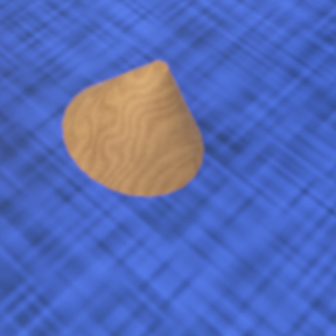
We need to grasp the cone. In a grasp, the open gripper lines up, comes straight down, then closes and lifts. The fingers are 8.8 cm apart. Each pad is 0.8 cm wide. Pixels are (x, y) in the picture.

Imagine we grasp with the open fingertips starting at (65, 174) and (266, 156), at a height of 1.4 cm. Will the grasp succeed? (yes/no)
no
